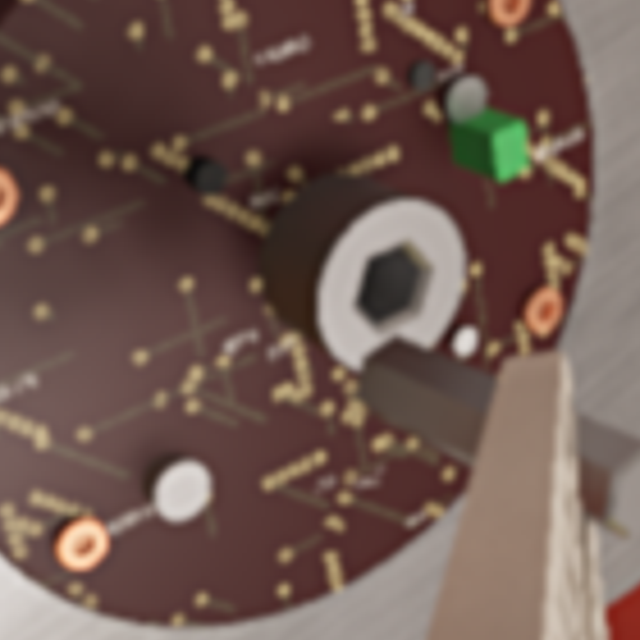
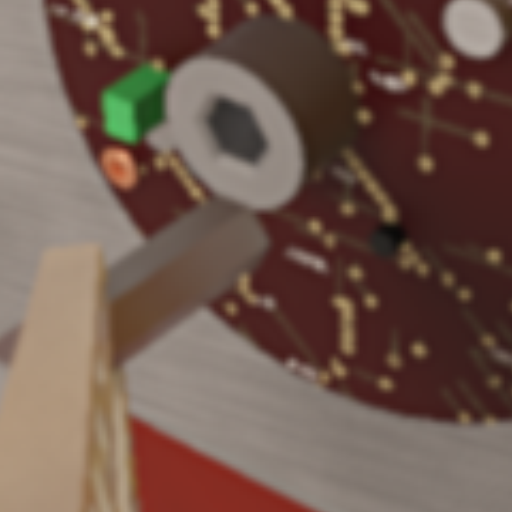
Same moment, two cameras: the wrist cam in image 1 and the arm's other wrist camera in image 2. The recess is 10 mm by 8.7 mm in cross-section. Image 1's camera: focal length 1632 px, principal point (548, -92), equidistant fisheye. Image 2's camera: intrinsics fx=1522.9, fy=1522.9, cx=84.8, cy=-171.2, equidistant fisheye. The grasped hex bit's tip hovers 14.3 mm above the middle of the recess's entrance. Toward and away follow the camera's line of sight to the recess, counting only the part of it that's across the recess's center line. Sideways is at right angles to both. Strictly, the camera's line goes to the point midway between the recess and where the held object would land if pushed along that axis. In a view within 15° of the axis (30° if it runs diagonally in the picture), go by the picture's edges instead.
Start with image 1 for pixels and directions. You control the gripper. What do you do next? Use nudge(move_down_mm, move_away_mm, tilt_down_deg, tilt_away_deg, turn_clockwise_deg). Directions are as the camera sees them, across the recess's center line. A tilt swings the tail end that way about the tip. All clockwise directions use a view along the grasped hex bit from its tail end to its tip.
nudge(-9.1, 8.3, 3, -3, 5)
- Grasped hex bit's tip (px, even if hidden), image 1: (383, 374)
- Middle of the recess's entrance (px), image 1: (393, 287)
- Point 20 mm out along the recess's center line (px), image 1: (507, 344)
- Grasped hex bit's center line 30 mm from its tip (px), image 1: (598, 473)
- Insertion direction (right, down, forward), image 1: [-0.67, -0.14, 0.73]
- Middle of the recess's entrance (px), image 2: (232, 135)
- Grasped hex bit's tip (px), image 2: (241, 227)
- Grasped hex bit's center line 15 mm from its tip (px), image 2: (145, 294)
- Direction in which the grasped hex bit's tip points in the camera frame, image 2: [0.73, -0.32, 0.61]
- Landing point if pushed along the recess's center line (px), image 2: (315, 165)
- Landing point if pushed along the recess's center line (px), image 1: (307, 330)
